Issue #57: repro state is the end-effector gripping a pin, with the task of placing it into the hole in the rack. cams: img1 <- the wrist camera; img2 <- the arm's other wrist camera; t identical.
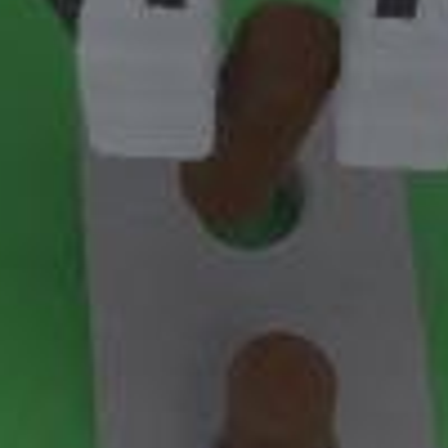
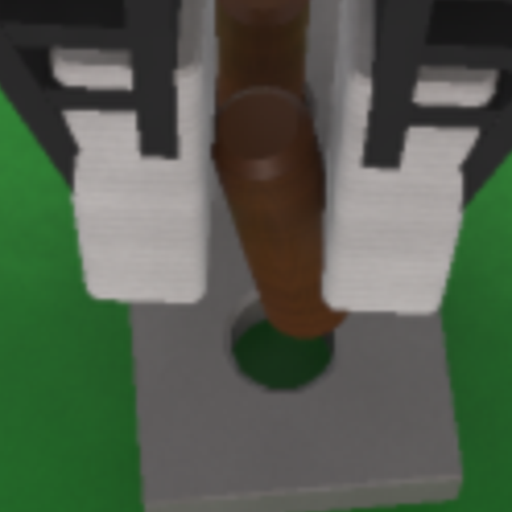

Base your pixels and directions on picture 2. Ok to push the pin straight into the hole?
No. Tilt the pin's back end 10 deg to the right and 2 deg toward the viewer, pivoting on its leading end. Move the pin 2.4 mm to the left and 1.5 mm toward the viewer. Then slide it straight in.

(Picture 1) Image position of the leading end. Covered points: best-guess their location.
(224, 181)

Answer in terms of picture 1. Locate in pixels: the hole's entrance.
(250, 196)

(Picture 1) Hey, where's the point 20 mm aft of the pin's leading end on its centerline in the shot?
(261, 107)

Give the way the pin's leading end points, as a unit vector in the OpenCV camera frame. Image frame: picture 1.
[-0.23, 0.37, 0.90]

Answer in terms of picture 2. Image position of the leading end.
(309, 301)

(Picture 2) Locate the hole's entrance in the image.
(283, 338)

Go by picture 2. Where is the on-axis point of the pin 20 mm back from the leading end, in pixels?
(282, 206)

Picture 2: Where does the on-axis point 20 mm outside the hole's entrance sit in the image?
(288, 259)

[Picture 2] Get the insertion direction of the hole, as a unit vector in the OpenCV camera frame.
[-0.06, 0.42, 0.90]

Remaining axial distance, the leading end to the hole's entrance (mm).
6.9 mm

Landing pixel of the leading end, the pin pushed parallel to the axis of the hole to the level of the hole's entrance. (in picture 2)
(307, 326)

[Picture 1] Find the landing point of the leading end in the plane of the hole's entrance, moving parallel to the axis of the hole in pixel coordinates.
(224, 208)
